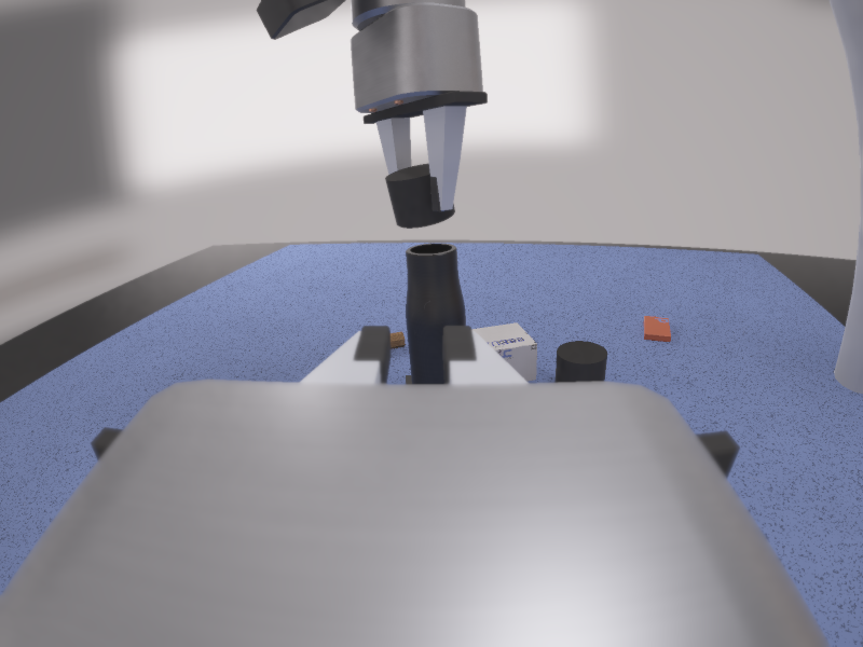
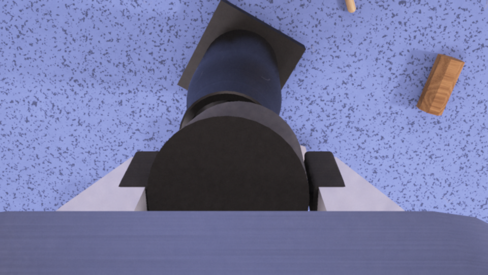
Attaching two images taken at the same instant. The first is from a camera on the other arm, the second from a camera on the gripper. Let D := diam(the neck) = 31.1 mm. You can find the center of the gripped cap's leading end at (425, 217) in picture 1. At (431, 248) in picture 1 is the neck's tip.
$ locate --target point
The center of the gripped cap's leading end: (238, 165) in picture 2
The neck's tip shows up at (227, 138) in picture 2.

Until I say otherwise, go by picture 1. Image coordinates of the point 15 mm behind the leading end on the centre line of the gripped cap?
(420, 193)

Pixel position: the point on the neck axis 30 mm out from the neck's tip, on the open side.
(427, 199)

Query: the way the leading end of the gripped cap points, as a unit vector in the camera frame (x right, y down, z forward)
[0.21, 0.85, 0.48]

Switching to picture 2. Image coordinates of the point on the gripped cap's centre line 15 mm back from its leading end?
(233, 179)

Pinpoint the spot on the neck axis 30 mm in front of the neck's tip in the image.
(219, 182)

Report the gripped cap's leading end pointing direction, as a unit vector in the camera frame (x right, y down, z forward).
[0.07, -0.19, 0.98]

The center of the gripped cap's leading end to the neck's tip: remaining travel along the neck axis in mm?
18.7 mm

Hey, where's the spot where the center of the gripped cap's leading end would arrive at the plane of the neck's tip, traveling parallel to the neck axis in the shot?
(241, 140)

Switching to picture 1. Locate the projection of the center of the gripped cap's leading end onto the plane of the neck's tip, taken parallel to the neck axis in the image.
(427, 247)

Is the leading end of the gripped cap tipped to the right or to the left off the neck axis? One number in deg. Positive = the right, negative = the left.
+8

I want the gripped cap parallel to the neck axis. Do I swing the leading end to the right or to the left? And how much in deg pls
8 degrees left

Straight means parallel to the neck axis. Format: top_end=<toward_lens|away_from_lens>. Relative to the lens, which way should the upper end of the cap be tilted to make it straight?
top_end=away_from_lens

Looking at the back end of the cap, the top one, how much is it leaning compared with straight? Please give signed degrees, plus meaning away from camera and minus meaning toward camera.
-8°

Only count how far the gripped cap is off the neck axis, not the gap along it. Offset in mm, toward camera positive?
-4.1 mm

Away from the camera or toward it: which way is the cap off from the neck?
away

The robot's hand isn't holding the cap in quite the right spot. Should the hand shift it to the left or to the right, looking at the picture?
It should shift it to the right.

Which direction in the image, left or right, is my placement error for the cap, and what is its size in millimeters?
Left, 1.9 mm
